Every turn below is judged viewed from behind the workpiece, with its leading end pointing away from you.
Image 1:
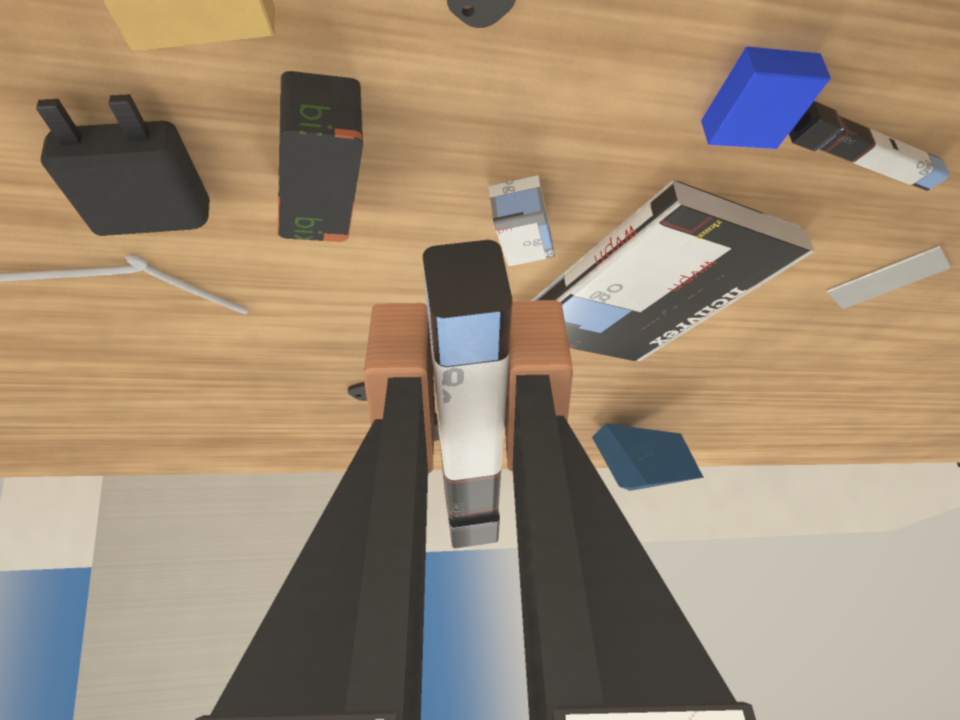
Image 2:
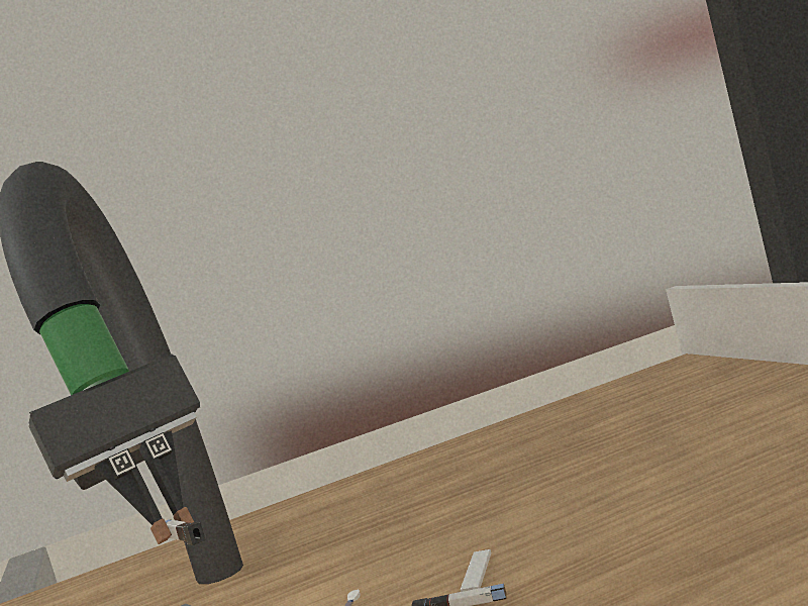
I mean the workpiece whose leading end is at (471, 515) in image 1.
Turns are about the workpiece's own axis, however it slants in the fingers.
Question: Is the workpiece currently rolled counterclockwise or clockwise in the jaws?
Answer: counterclockwise
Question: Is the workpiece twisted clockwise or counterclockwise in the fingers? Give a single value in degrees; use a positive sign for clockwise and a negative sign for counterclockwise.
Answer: -7
